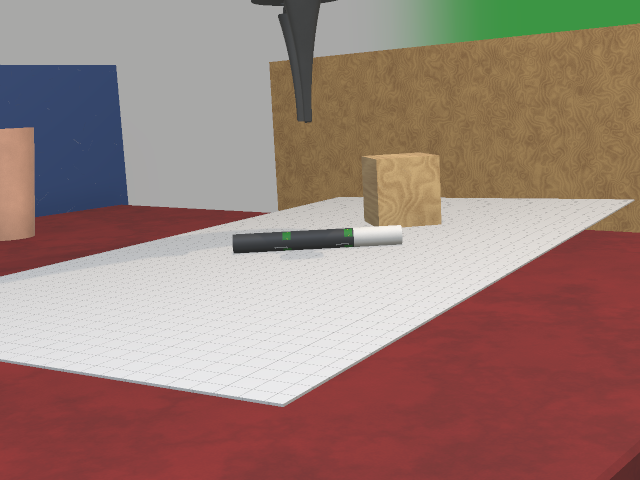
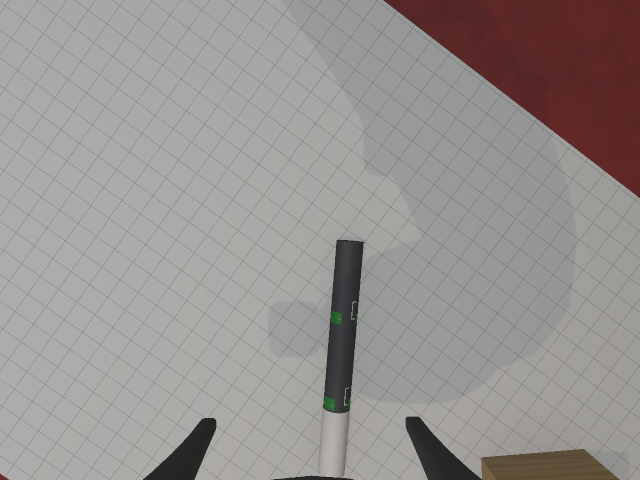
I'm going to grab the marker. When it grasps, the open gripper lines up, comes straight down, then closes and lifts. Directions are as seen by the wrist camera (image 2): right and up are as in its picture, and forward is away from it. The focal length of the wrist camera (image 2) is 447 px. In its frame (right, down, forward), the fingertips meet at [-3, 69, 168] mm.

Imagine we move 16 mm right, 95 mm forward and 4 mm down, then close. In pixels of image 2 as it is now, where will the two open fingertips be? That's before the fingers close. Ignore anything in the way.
[280, 363] and [401, 362]

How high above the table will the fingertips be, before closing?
11 mm

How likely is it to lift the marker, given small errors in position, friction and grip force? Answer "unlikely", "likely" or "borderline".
borderline
